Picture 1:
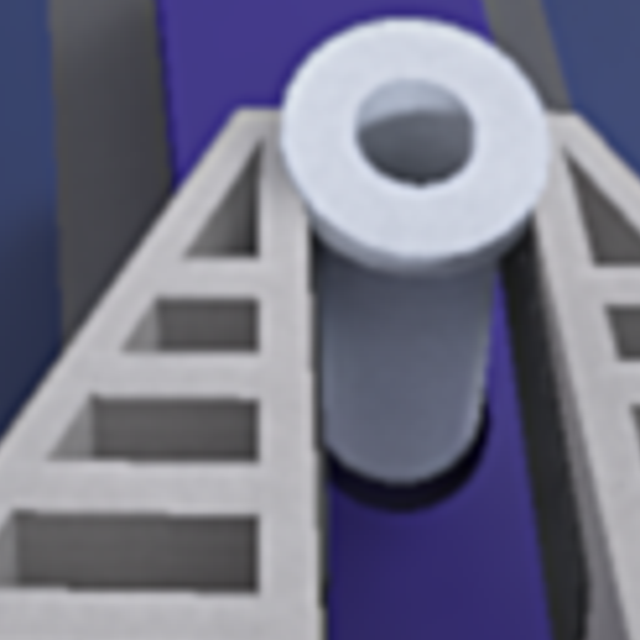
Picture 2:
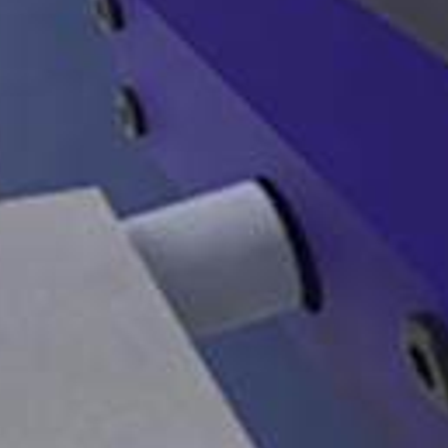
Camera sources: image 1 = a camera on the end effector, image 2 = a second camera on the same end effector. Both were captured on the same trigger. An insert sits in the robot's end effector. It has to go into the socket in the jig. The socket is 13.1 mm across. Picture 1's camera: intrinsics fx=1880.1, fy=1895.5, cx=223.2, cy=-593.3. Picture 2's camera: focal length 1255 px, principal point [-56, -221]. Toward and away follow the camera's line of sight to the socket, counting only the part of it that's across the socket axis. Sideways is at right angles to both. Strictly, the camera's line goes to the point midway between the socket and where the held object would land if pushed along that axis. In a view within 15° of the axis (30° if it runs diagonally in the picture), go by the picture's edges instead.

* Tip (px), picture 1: [393, 391]
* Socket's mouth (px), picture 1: [394, 411]
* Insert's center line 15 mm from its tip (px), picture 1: [404, 262]
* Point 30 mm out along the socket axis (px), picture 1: [418, 155]
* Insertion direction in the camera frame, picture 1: [0.01, 0.81, 0.59]
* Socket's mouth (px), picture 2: [287, 243]
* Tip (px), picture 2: [271, 243]
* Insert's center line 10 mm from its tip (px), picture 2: [171, 275]
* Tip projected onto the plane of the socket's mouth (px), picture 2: [283, 239]
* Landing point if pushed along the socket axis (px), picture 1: [392, 400]
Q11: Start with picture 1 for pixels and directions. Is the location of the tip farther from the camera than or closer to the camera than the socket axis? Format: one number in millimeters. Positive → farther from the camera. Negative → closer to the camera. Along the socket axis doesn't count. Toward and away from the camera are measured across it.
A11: 0.7
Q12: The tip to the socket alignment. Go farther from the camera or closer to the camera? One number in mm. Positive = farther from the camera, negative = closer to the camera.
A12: -0.7
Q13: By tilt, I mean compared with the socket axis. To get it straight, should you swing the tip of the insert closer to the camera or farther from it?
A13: farther
